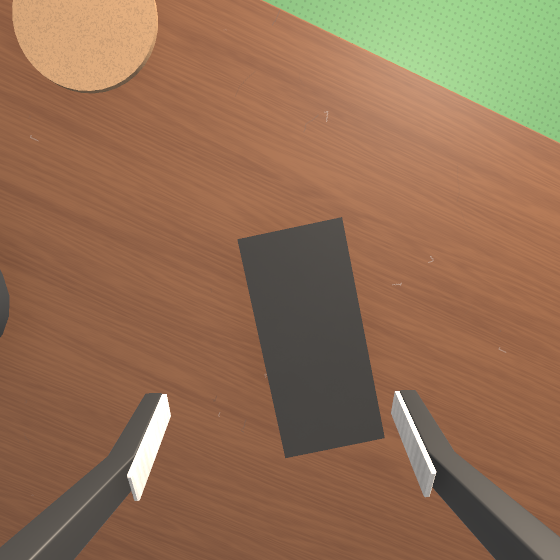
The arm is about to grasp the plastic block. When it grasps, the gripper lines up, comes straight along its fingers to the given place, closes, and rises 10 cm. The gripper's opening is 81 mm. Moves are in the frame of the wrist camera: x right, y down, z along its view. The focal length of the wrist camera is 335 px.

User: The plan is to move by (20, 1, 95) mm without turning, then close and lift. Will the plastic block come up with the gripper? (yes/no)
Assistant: yes

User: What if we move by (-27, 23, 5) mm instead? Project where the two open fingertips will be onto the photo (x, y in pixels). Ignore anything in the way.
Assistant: (100, 461) and (315, 458)

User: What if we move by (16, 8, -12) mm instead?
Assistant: (205, 443) and (453, 440)

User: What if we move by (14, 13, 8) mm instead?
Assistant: (212, 430) and (421, 428)

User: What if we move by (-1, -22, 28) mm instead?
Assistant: (186, 332) and (368, 330)

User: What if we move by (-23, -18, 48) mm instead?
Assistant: (155, 334) and (315, 332)

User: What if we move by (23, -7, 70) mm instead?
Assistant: (250, 345) and (391, 344)

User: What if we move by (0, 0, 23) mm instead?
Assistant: (186, 384) and (374, 382)
